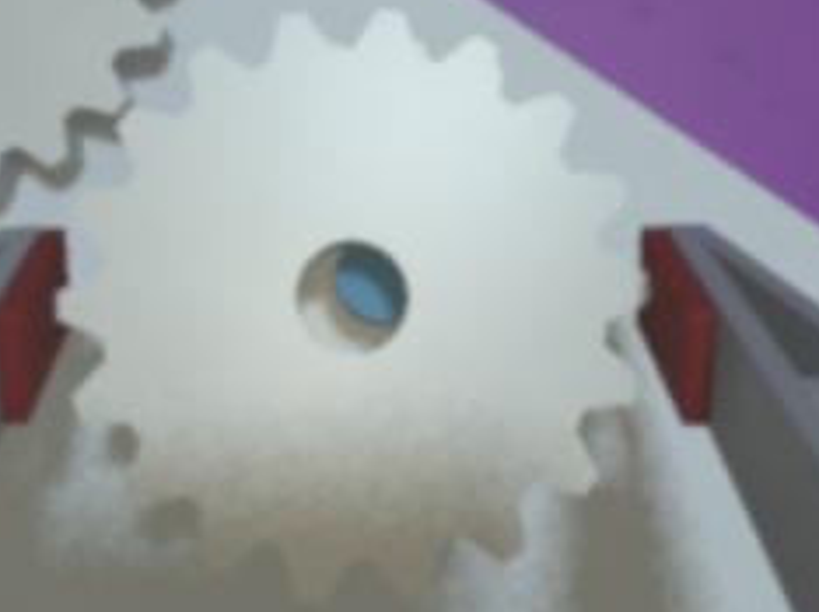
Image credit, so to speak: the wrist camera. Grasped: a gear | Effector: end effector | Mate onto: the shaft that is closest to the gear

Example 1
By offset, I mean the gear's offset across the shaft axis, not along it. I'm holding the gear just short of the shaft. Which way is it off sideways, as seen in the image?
Left.
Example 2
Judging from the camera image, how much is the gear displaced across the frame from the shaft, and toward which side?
2.9 mm toward the left
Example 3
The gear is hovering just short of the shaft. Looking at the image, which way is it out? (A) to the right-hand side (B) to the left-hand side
B
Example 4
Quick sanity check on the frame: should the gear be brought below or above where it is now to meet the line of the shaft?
Above
